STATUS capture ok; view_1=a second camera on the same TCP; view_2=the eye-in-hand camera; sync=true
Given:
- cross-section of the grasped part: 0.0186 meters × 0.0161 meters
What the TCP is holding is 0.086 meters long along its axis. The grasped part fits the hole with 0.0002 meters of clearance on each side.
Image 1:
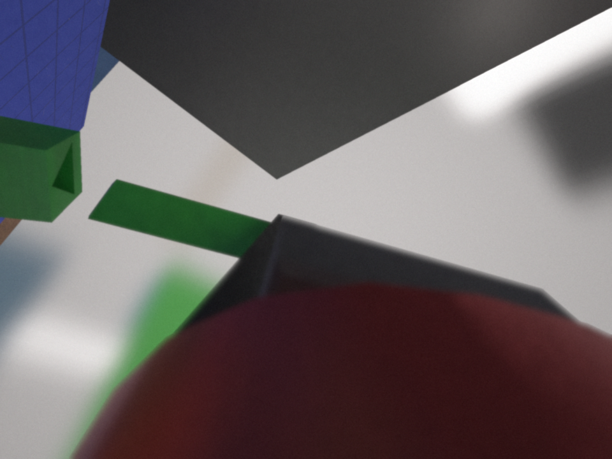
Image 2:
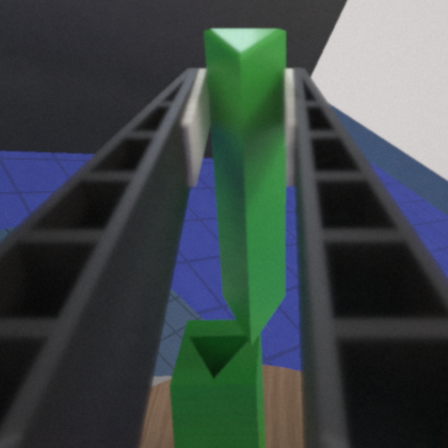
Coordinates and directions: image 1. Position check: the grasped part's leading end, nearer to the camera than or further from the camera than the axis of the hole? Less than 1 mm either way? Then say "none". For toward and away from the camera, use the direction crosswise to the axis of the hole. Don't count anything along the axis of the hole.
further
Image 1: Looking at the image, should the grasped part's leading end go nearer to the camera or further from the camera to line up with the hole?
nearer
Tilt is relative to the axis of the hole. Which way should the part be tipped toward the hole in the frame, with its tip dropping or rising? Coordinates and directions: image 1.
dropping
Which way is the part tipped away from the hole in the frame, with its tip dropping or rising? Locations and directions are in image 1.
rising
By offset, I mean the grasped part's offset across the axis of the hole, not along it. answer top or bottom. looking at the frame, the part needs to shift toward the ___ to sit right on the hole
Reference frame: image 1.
top
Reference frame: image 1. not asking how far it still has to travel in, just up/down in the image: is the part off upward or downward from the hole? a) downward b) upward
a
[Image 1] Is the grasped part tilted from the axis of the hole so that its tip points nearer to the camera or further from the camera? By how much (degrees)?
further, 13°
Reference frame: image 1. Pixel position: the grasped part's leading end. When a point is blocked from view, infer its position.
(104, 206)
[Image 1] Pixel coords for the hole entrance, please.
(66, 174)
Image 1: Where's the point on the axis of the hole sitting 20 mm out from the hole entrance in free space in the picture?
(134, 184)
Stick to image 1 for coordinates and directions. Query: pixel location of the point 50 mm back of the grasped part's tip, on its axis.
(240, 242)
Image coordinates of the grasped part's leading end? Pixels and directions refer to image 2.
(253, 314)
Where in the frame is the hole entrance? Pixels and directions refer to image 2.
(218, 349)
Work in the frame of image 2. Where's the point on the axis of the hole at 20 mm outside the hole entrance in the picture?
(215, 286)
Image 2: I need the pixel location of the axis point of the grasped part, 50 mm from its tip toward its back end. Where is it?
(248, 171)
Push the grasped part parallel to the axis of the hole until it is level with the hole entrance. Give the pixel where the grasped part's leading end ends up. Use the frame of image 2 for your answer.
(254, 346)
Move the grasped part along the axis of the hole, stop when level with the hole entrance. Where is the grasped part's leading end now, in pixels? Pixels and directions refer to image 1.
(69, 201)
